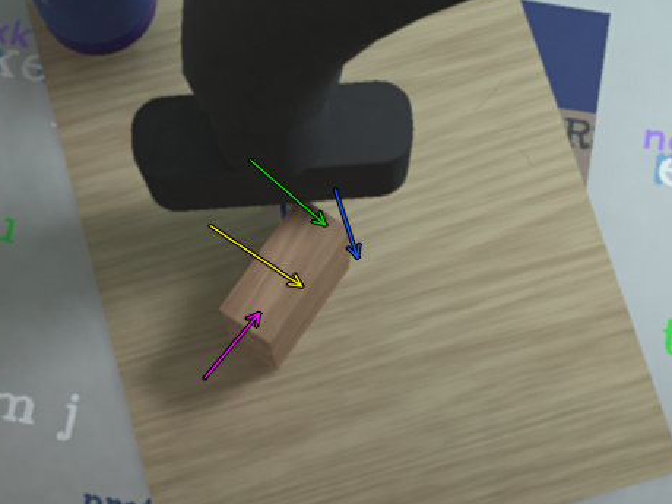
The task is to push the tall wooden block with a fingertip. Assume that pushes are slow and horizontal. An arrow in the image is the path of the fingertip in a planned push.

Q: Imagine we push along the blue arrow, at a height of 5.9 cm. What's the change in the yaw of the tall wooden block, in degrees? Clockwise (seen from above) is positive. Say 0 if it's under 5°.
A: 25

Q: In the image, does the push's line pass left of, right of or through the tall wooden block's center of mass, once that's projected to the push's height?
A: Right of it

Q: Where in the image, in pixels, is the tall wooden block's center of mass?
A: (288, 287)

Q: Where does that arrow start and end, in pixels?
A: From (335, 189) to (357, 257)
